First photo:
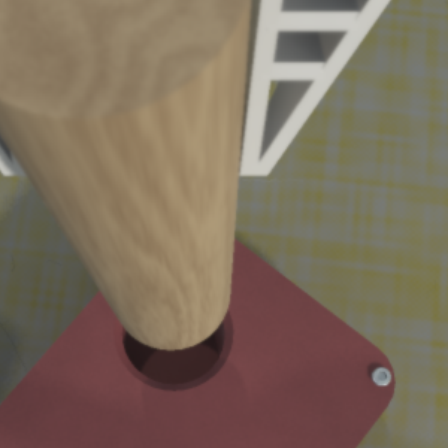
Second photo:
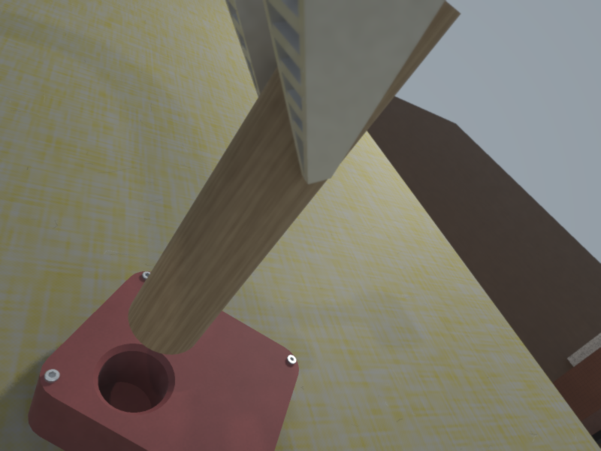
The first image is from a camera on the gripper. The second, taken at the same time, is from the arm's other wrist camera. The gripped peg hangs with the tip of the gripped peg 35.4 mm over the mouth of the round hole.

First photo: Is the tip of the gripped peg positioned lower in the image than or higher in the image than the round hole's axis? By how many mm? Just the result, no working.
0 mm

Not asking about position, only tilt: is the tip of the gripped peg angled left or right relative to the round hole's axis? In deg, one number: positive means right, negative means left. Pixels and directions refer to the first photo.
+4

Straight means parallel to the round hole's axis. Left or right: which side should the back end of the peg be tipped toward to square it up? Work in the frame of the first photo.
Right

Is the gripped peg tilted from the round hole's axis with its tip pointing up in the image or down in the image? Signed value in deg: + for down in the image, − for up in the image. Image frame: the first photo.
-4

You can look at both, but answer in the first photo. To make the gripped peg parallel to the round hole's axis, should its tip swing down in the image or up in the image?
Down
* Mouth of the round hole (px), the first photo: (173, 331)
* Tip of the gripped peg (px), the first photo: (170, 291)
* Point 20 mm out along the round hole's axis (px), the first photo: (175, 310)
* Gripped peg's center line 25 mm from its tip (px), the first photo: (163, 262)
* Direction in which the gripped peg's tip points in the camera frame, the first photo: [0.08, 0.16, 0.98]
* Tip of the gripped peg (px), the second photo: (165, 320)
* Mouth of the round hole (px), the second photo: (135, 377)
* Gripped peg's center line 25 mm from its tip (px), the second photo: (198, 274)
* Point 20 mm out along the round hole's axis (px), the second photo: (151, 344)
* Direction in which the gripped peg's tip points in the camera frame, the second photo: [-0.55, 0.67, 0.51]
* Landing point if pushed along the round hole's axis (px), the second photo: (136, 380)
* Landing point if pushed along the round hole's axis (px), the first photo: (167, 331)

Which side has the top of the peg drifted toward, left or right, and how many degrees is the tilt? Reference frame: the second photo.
Right, 6°

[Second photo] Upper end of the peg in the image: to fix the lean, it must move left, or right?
left
